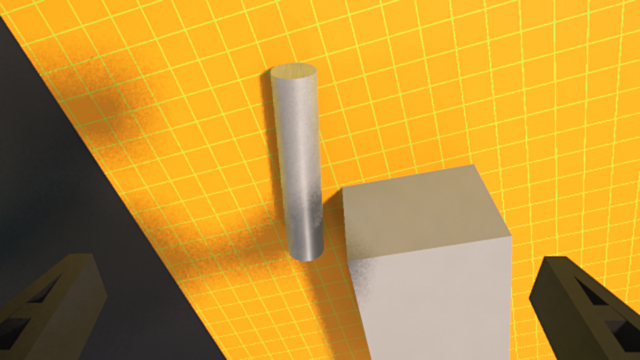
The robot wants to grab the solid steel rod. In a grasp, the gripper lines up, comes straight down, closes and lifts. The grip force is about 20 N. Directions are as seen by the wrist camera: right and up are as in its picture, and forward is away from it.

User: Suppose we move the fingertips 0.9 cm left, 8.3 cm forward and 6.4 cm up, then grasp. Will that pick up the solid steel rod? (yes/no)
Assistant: yes

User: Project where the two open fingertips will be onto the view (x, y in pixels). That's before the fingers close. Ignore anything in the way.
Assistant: (176, 71) and (414, 72)
